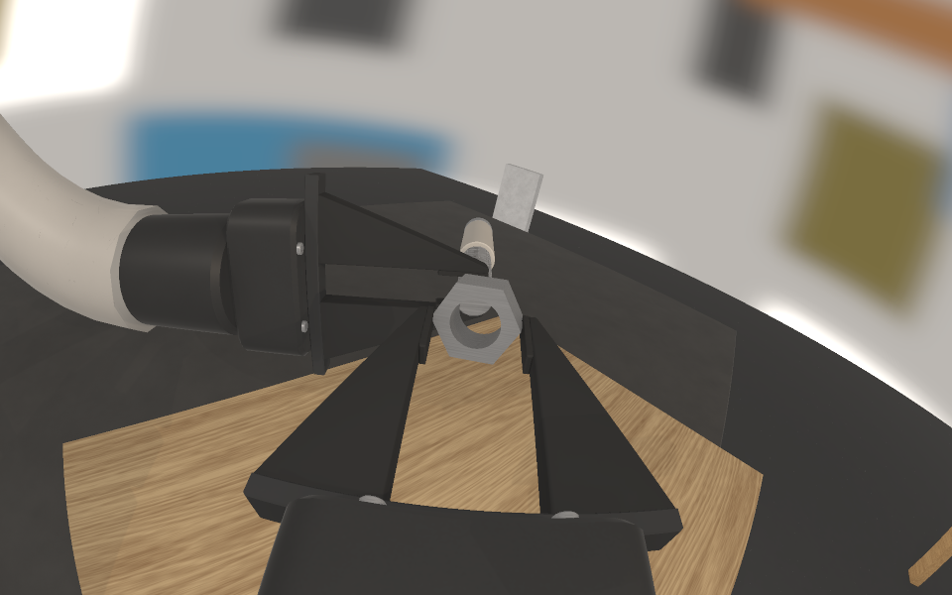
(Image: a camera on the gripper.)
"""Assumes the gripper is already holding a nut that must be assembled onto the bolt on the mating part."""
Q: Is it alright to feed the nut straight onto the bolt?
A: No. Tilt the nut's back end 10° right and 5° to the far side, pivoting on its leading end. Move the nut 3.4 mm left and 3.6 mm to the far side. Then slide it straight on.
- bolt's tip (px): [474, 299]
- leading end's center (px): [482, 311]
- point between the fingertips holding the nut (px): [477, 319]
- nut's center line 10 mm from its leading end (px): [477, 321]
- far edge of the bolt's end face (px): [473, 315]
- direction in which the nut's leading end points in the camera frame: [0.19, -0.27, 0.94]
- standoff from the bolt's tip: 21.3 mm
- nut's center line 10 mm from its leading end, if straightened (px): [482, 323]
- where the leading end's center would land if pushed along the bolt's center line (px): [482, 290]
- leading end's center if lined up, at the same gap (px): [472, 320]
